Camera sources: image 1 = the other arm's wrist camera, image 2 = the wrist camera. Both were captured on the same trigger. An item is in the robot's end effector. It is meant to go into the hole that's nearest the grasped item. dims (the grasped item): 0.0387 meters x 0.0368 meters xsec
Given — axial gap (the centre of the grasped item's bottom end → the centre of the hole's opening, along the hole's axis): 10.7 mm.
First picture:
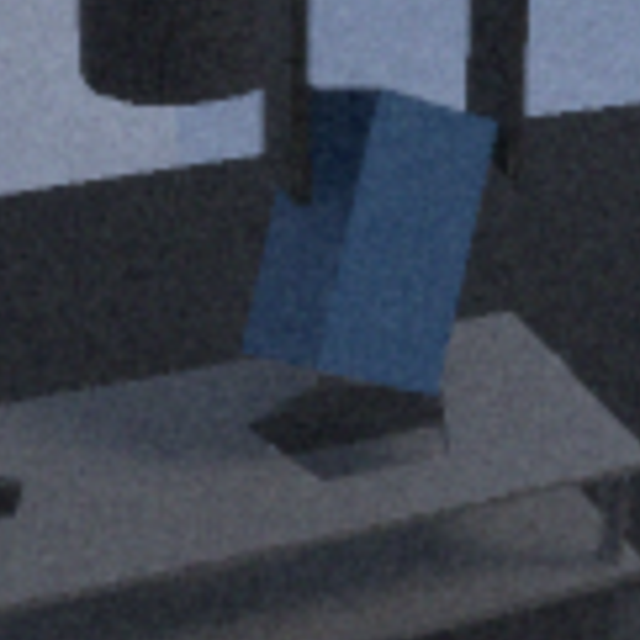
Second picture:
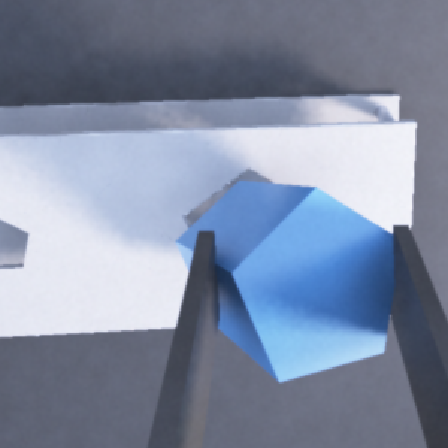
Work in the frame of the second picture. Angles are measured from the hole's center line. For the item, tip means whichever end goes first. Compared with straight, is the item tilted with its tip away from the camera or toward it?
It's tilted with its tip away from the camera.
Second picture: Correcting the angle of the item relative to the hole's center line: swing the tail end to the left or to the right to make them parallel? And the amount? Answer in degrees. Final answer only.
left, 19°
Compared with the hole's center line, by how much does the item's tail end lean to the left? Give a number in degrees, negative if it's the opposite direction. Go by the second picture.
-19
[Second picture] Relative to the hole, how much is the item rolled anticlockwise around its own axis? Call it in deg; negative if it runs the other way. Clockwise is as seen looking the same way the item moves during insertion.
-1
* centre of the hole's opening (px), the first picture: (355, 423)
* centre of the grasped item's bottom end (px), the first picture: (346, 376)
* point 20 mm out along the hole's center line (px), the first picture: (352, 330)
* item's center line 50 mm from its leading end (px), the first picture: (404, 117)
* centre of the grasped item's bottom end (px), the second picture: (246, 252)
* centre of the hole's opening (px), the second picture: (253, 232)
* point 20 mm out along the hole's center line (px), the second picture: (250, 271)
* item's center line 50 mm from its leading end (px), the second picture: (322, 284)
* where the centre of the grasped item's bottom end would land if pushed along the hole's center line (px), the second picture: (247, 232)
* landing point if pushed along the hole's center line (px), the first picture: (348, 425)
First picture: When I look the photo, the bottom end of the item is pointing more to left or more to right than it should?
left
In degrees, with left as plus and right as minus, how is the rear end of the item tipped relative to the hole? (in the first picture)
-14°
